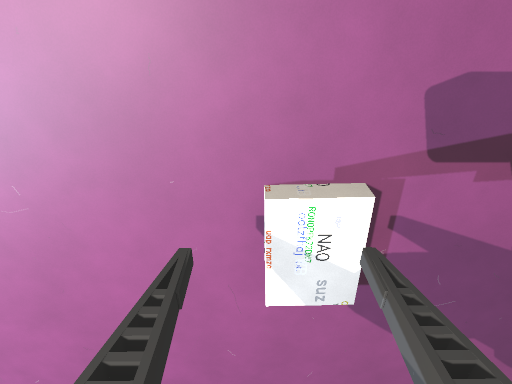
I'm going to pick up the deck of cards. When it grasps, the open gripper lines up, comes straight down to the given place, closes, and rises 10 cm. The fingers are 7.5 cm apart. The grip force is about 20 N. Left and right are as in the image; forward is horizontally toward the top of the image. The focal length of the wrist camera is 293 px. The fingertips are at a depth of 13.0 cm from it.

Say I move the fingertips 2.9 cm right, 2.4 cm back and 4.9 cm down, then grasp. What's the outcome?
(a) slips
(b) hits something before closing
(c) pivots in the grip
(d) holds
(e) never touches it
d

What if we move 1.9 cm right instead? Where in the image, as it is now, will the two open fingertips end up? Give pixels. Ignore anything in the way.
(234, 255) and (402, 255)

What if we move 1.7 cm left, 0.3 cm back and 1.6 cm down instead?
(165, 239) and (316, 239)

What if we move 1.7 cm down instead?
(199, 232) and (350, 232)

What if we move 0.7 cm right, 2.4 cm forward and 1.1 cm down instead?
(208, 196) and (379, 195)

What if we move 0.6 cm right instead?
(206, 255) and (375, 255)

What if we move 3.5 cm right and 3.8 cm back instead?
(269, 313) and (417, 313)

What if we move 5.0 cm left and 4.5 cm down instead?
(120, 204) and (250, 203)
